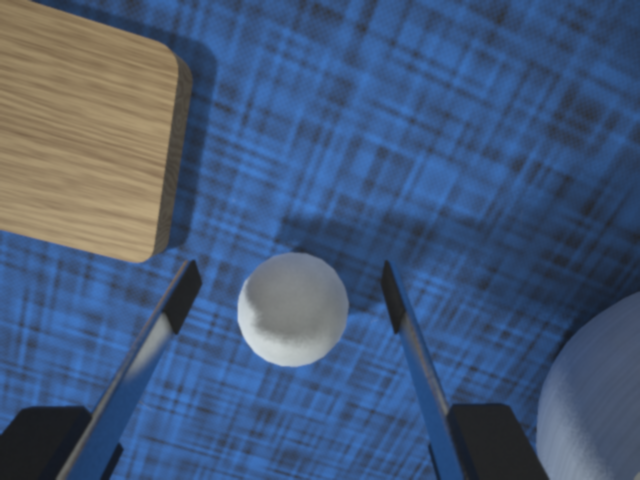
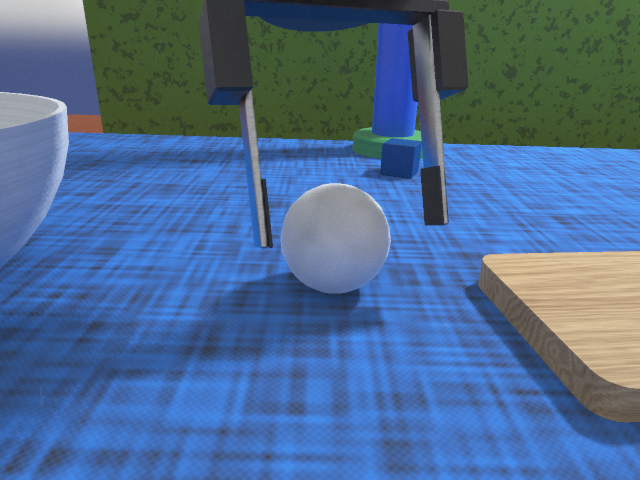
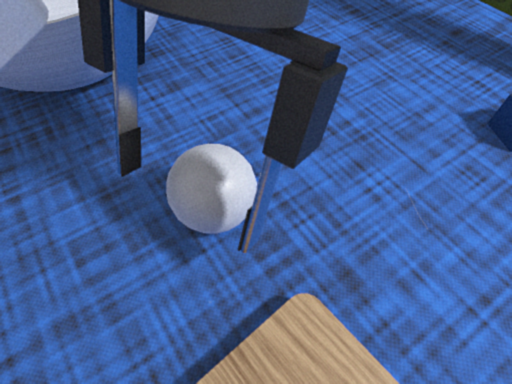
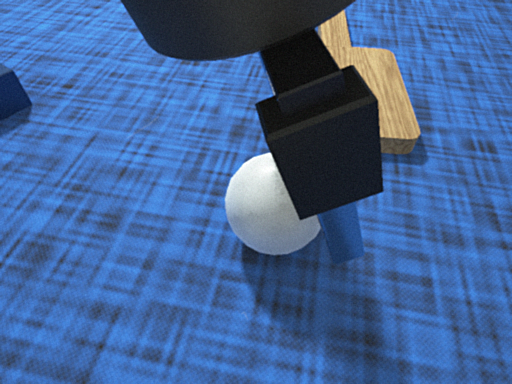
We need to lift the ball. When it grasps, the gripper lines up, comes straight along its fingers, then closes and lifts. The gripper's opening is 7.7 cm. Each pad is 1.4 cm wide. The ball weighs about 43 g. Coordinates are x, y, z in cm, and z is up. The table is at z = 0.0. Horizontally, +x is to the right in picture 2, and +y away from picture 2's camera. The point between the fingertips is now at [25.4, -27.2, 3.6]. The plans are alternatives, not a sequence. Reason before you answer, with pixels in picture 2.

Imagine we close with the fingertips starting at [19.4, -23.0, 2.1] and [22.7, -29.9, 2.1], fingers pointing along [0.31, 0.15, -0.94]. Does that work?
Open fingertips: [235, 226] and [290, 296]
Their height above the table: 2.1 cm
Way in: clear.
Between the pads: nothing. They close 0.5 cm to the side of it.
Answer: No.

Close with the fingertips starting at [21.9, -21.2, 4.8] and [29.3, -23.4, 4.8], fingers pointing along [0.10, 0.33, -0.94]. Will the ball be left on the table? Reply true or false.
Open fingertips: [285, 169] and [432, 185]
Their height above the table: 4.8 cm
Way in: clear.
Between the pads: nothing. They close 0.6 cm to the side of it.
Answer: true

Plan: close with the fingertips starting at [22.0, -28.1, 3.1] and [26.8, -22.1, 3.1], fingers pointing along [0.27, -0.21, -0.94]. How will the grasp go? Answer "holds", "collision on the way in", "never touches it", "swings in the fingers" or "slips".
Open fingertips: [275, 253] and [376, 208]
Their height above the table: 3.1 cm
Way in: clear.
The fingers overlap it by 2.1 cm from their tips.
Width at the pads: 4.9 cm
Once gripped, the pads press on it about 10° from head-on.
Weight: about 43 g
Center of mass: [335, 238]
The pads can hold that.
Answer: holds

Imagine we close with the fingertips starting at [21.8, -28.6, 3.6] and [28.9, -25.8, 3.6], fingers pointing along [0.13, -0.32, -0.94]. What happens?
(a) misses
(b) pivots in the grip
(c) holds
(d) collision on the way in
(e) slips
Open fingertips: [268, 246] and [433, 225]
Their height above the table: 3.6 cm
Way in: clear.
The fingers overlap it by 1.7 cm from their tips.
They meet a corner or a slope.
That's too steep for friction to hold.
Answer: e

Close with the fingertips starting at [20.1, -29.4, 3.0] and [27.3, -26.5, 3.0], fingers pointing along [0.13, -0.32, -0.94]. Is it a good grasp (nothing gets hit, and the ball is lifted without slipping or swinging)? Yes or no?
Open fingertips: [224, 267] and [398, 242]
Their height above the table: 3.0 cm
Way in: clear.
The fingers overlap it by 2.4 cm from their tips.
They only catch its edge, so the first finger pushes it aside.
Answer: No

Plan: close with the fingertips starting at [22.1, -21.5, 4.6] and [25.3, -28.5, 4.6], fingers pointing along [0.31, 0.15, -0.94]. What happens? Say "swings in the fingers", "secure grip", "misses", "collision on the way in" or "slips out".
Open fingertips: [287, 174] and [360, 223]
Their height above the table: 4.6 cm
Way in: clear.
The fingers overlap it by 0.4 cm from their tips.
They meet a corner or a slope.
That's too steep for friction to hold.
Answer: slips out
